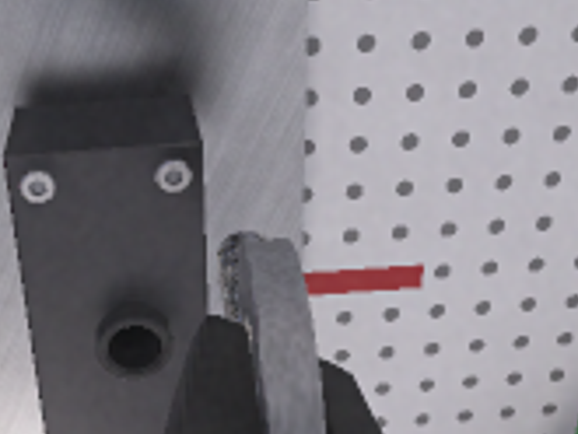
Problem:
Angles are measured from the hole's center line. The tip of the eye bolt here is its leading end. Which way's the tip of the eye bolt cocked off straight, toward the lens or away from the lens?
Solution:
Away
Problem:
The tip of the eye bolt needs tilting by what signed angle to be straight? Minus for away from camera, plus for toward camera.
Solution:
+8°
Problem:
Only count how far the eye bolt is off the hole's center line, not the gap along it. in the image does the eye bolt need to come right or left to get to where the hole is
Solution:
left
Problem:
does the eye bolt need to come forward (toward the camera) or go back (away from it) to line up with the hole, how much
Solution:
back, 21.3 mm
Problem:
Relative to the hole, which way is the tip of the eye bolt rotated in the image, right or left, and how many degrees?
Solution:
Right, 3 degrees
